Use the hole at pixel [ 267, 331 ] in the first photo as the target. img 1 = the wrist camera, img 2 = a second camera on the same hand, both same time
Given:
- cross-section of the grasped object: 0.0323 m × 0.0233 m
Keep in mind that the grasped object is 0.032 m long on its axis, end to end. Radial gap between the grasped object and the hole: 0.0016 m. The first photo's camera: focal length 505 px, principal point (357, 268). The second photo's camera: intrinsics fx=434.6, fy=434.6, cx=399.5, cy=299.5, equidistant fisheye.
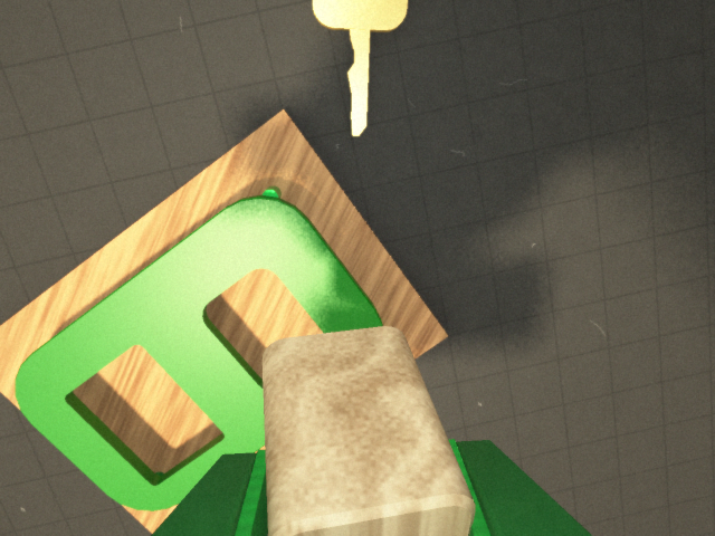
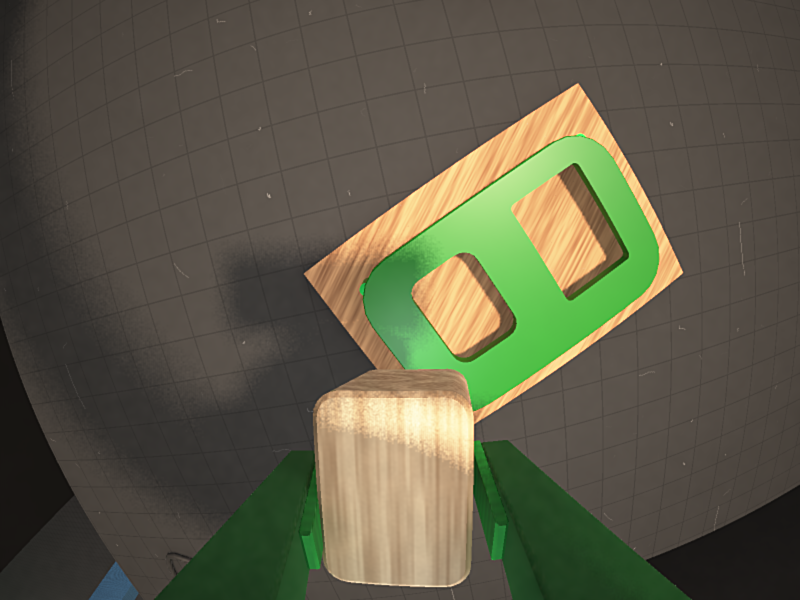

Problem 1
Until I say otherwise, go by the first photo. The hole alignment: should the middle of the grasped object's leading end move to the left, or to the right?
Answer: Left
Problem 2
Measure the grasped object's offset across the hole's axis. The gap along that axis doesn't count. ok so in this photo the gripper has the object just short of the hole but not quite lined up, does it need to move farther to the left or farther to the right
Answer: farther to the left
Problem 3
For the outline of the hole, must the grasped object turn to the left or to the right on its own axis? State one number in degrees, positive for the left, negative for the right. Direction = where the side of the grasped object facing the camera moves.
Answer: 33
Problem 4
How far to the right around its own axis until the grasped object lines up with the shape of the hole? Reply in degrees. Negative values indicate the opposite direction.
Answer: -33
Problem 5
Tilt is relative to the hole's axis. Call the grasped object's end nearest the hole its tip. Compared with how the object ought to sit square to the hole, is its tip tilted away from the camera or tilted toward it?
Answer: Toward it
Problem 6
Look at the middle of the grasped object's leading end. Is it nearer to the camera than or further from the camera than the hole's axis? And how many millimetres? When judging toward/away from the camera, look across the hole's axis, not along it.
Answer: Nearer, 15.9 mm
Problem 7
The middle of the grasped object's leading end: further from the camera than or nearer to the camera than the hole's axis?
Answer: Nearer
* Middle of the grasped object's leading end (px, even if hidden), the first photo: (337, 402)
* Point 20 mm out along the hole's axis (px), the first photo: (259, 360)
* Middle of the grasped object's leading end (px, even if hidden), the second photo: (413, 442)
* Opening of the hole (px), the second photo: (465, 309)
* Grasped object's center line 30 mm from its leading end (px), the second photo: (394, 495)
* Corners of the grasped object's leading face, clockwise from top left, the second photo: (361, 373), (463, 372), (463, 507), (366, 505)
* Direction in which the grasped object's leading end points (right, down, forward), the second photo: [0.13, 0.06, 0.99]
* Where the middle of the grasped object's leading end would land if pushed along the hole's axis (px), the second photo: (410, 345)
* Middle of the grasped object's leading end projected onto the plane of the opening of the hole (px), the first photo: (330, 288)
